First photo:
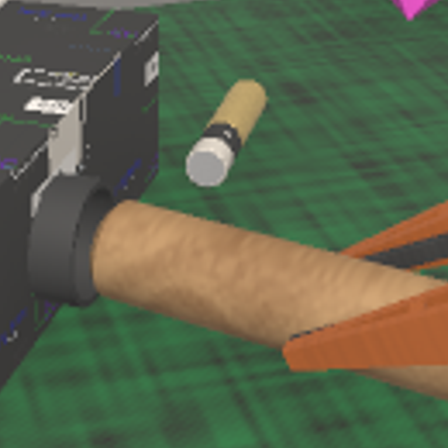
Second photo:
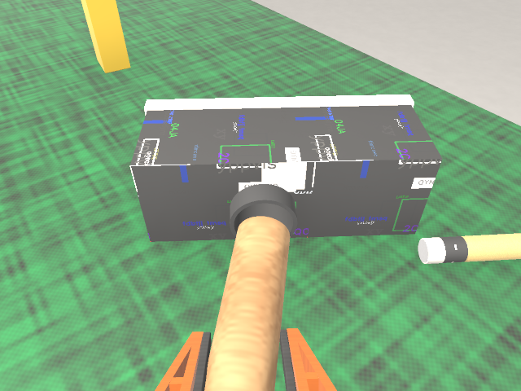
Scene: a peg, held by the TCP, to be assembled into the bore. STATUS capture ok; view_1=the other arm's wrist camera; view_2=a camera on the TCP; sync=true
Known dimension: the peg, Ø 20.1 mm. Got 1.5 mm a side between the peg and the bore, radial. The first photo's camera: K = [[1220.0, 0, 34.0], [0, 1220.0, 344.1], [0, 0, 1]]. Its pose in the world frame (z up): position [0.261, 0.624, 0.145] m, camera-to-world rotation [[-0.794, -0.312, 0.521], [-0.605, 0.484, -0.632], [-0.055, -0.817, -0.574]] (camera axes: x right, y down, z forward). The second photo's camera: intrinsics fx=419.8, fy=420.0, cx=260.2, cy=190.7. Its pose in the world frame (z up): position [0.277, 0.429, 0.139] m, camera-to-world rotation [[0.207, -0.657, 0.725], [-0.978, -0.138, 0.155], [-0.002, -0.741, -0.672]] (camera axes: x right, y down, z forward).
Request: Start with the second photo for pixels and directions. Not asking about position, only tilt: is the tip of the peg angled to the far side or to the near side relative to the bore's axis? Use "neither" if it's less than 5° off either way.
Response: neither

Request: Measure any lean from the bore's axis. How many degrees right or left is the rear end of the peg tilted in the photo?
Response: 9° left.

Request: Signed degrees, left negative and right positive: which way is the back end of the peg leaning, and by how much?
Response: -9°

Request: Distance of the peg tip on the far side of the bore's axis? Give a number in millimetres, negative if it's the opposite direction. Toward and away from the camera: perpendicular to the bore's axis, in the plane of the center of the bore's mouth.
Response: 0.0
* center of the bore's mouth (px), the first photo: (94, 244)
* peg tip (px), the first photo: (109, 246)
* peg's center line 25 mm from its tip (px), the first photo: (223, 278)
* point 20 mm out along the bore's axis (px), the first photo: (190, 260)
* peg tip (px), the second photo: (264, 230)
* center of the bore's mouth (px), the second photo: (263, 224)
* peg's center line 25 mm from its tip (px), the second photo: (255, 285)
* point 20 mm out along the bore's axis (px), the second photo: (265, 266)
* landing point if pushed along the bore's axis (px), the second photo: (263, 224)
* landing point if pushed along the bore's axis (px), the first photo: (95, 244)
